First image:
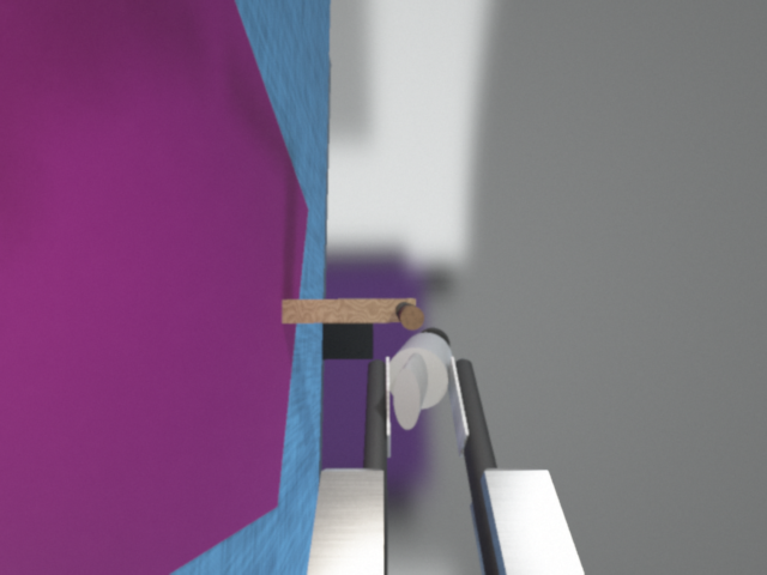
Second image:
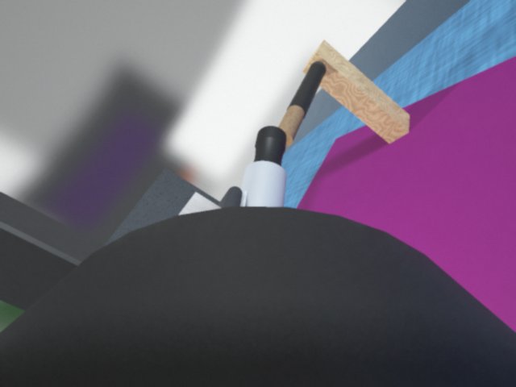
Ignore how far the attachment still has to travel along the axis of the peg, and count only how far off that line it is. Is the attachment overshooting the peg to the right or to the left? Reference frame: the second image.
left

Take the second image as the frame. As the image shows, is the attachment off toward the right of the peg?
No

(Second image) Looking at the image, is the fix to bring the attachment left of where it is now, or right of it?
The fix is to bring it right.

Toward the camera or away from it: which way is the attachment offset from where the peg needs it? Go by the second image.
Toward

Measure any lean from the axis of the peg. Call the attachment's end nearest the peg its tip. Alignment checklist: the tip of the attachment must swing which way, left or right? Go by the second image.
right
